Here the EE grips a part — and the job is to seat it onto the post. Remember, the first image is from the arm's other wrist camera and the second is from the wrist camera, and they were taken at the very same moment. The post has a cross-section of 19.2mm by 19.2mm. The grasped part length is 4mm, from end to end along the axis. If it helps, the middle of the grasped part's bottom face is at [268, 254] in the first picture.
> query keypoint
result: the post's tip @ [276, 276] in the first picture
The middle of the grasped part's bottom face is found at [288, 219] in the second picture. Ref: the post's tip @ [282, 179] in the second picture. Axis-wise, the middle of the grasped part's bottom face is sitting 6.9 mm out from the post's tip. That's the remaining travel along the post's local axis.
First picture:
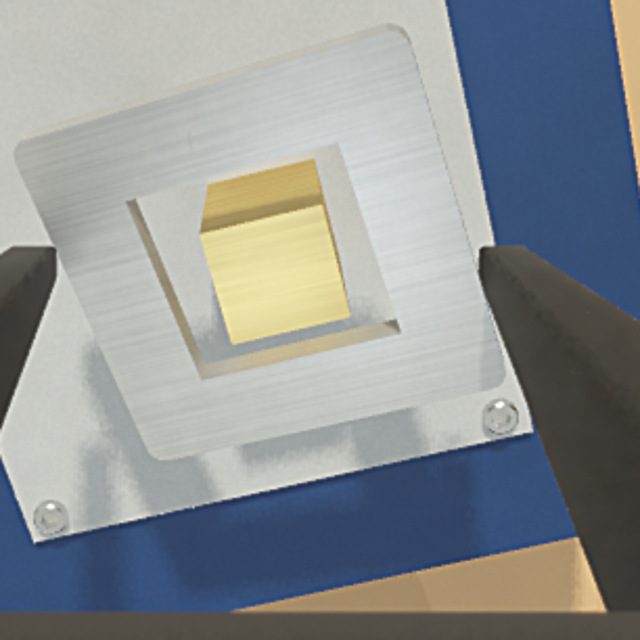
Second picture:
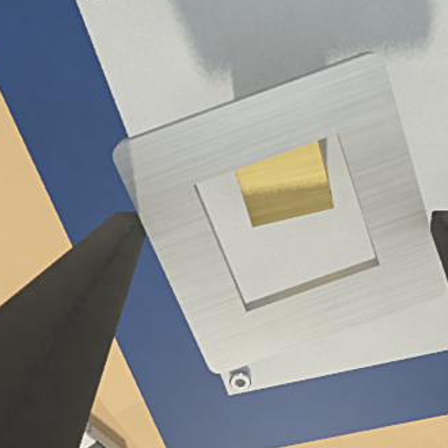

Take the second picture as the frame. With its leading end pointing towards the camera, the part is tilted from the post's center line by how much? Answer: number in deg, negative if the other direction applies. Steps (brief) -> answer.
If it were straight, the part would be seen about 26° from end-on
It's seen about 21° from end-on
Its rear end leans 26 - 21 = 5° towards the camera, so its leading end points away from the camera
Final answer: -5
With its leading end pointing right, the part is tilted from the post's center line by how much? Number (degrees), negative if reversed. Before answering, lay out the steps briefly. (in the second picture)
Leading end at [288, 219]
10 mm back along its center line: [292, 236]
If it were straight, that would be at [288, 241]
The difference has a component of 4.4 px right
At about 4.97 px/mm, that's 4.4 / 4.97 = 0.9 mm
Its rear end leans asin(0.9 / 10) = 5° that way, so its leading end points left
Final answer: -5
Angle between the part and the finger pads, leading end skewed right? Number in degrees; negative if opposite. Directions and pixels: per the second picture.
-5
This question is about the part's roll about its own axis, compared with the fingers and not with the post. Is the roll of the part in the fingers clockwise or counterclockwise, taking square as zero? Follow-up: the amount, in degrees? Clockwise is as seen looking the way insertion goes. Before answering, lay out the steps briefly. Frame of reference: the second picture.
Across its leading end, its midline runs from [166, 263] to [412, 175]
Square in the fingers, that would run from [155, 224] to [416, 215]
So it's rolled about 19° counterclockwise
Final answer: 19° counterclockwise
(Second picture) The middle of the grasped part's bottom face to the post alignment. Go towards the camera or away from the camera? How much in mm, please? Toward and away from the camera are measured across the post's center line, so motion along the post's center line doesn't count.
6.5 mm towards
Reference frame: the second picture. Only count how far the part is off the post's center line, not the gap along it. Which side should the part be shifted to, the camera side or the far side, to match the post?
The camera side, 6.5 mm.
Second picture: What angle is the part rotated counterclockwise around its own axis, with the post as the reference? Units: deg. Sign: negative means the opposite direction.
4
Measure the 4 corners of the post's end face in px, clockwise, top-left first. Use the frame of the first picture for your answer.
[199, 234], [322, 204], [350, 316], [232, 344]
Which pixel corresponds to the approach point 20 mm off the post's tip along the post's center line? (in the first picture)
[278, 336]
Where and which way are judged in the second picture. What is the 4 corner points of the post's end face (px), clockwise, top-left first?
[227, 150], [314, 128], [334, 208], [252, 227]
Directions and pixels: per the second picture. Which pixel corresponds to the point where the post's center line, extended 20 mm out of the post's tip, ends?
[282, 219]
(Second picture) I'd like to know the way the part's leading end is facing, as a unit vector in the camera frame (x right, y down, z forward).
[-0.09, -0.35, 0.93]
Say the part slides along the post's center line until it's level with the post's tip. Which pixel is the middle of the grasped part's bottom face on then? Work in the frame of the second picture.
[287, 206]
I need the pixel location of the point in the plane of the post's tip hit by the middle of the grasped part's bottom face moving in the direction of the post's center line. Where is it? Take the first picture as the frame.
[267, 236]
